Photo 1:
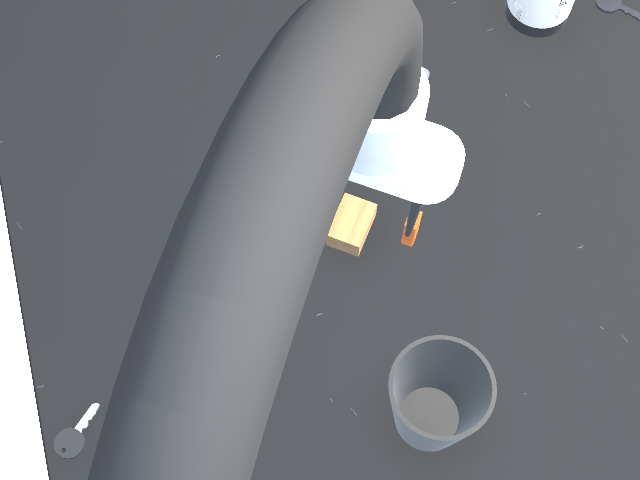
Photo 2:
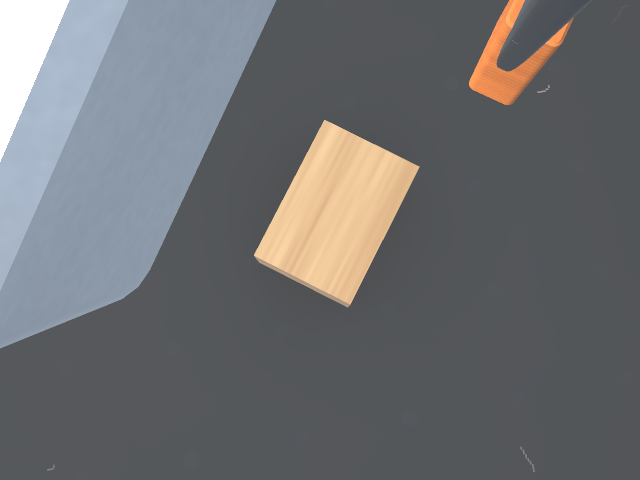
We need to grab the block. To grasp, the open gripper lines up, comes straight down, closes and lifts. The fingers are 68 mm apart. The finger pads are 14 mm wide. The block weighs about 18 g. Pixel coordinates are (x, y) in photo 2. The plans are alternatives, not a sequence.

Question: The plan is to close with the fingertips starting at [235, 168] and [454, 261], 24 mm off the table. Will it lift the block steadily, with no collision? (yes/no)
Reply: no

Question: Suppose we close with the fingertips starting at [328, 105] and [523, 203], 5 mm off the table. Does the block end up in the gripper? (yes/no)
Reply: no

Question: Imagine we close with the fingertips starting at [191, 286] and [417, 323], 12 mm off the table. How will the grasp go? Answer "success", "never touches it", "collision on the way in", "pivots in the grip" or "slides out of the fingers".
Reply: slides out of the fingers

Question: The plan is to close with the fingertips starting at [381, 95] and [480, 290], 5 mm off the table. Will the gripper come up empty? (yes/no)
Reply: yes

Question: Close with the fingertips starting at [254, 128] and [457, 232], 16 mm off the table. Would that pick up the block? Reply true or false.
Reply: true

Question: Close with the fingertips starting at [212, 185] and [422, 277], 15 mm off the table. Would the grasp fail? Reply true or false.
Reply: false

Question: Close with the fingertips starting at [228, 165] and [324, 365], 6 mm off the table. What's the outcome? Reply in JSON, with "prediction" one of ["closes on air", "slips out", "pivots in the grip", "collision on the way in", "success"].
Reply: {"prediction": "slips out"}

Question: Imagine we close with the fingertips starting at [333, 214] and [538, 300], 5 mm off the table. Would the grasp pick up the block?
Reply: No.

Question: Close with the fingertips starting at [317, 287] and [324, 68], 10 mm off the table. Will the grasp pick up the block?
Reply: No
